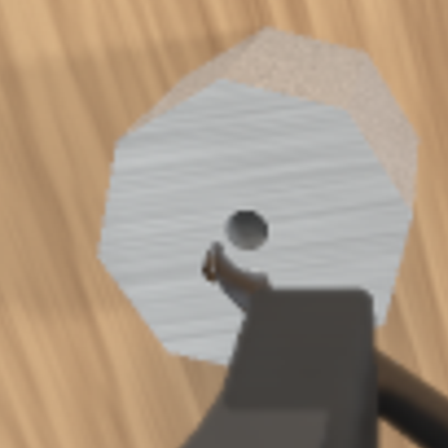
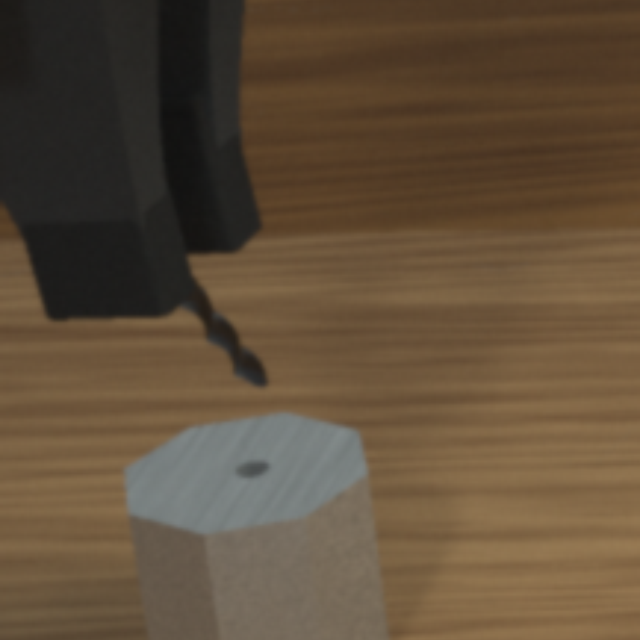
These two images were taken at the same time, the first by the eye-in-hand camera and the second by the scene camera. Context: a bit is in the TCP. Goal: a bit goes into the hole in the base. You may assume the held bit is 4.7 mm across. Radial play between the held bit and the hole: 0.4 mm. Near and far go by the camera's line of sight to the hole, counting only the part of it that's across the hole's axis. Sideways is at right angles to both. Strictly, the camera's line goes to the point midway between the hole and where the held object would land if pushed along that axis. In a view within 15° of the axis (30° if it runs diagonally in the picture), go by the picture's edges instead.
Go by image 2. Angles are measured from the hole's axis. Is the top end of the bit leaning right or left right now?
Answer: Left
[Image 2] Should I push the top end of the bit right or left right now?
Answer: Right
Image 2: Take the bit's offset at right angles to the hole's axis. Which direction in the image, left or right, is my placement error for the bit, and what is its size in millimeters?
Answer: Right, 3 mm
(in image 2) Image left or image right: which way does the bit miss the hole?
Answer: Image right
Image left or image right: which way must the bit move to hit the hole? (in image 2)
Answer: Image left
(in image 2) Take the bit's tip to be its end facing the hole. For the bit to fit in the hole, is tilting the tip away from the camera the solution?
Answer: No
